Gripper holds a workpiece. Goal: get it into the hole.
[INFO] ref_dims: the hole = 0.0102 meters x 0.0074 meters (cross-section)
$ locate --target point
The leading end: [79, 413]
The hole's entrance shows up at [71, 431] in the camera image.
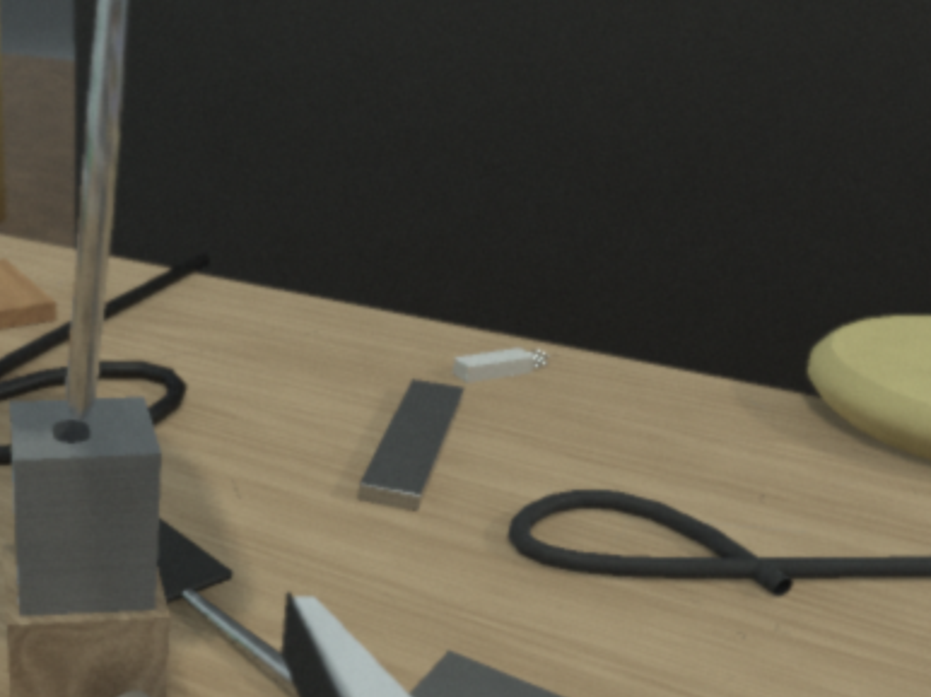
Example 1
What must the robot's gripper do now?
Tilt the workpiece's upper end 5° to the left, pivoting on its leading end. Move the workpiece 1.6 mm to the left and 2.6 mm further from the camera. Then slide it straight in.
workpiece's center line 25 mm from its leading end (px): [89, 287]
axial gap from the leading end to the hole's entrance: 5.0 mm
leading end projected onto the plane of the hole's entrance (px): [79, 437]
